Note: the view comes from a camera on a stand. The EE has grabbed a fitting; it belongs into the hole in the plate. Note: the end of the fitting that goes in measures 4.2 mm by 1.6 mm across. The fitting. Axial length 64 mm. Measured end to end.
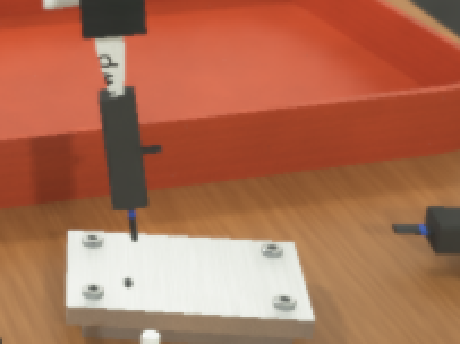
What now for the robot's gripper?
Swing the fitting's upper end 10.5 degrees right and 9.5 degrees closer to the camera, pivoting on its tip. Shift the fitting 0.8 mm left and 2.0 mm closer to the camera. Then guide it straight in.
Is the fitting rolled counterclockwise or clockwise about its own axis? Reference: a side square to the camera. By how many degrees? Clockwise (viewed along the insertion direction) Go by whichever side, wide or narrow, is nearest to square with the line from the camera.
Can't tell exactly from this view: probably between 21.0 degrees clockwise and 32.0 degrees counterclockwise. A closer look or another angle would help.
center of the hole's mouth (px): (128, 282)
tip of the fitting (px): (134, 239)
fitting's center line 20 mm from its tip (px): (123, 149)
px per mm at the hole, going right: 4.7
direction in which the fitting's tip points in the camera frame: [0.15, 0.97, 0.20]
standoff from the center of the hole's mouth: 9.5 mm
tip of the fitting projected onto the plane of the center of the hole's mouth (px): (132, 278)
